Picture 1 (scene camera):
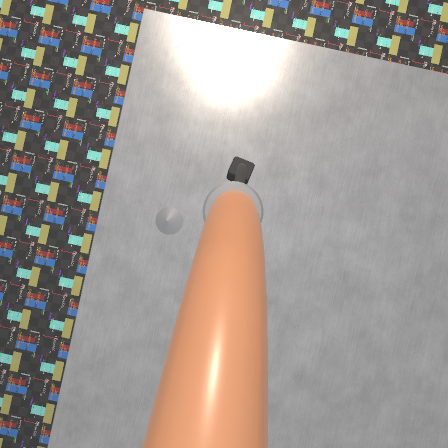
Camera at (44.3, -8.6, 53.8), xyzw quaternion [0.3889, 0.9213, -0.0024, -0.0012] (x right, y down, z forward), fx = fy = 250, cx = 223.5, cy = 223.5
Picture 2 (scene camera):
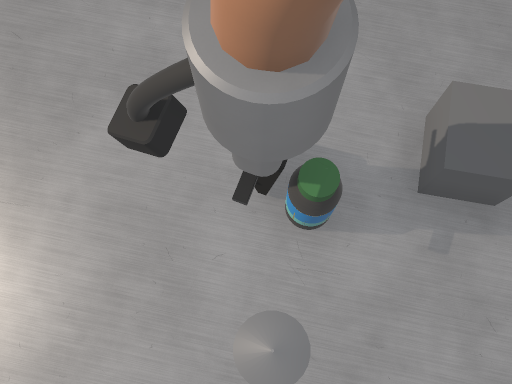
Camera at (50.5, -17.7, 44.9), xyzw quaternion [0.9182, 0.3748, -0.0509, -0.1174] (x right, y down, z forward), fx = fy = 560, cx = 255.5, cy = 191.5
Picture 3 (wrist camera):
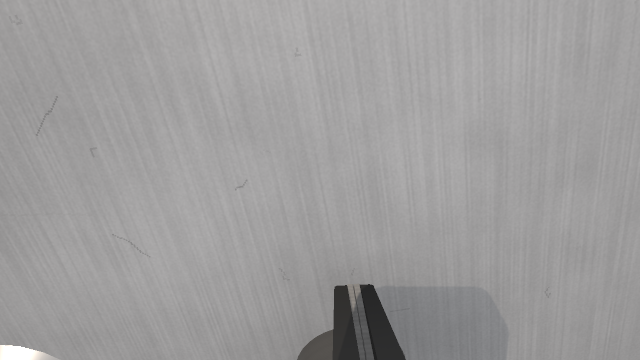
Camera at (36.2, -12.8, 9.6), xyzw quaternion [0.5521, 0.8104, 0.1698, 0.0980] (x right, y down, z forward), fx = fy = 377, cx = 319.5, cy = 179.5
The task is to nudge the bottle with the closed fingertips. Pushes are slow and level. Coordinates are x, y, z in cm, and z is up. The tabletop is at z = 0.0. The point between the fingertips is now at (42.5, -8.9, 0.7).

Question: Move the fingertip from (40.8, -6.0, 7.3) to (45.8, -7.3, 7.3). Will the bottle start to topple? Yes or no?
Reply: Yes
